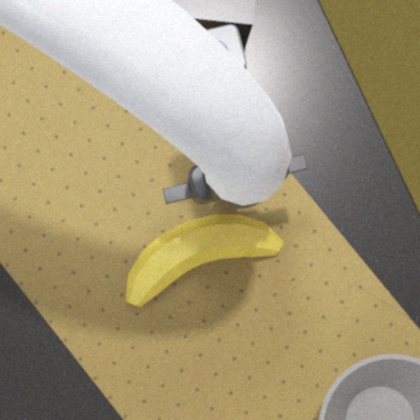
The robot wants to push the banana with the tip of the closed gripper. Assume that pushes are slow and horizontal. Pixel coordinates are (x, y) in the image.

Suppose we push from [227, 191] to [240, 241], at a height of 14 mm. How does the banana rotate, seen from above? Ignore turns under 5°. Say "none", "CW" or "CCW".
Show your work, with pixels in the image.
In the image, it goes mostly down.
The center of mass is at [197, 250].
The push's line passes right of the center of mass.
Pushing down, right of the center of mass, turns it clockwise.
Answer: CW
